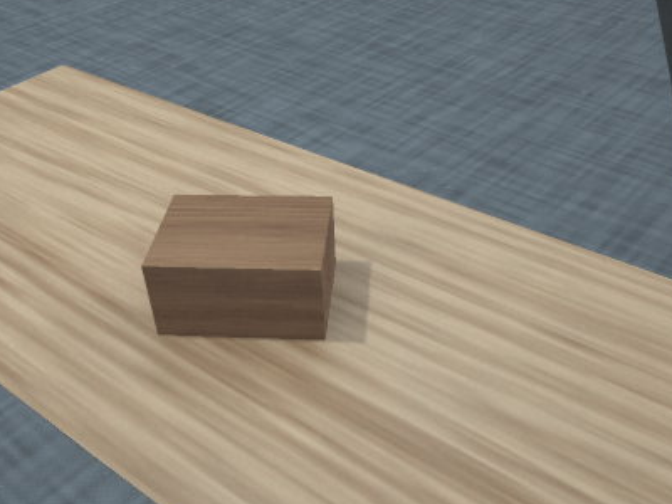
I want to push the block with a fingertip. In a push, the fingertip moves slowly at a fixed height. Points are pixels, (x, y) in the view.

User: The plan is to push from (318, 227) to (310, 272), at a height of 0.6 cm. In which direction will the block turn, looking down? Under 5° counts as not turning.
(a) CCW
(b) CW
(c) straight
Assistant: b

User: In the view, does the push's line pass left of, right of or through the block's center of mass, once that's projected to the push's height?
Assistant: Right of it

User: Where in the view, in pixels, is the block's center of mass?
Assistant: (246, 264)
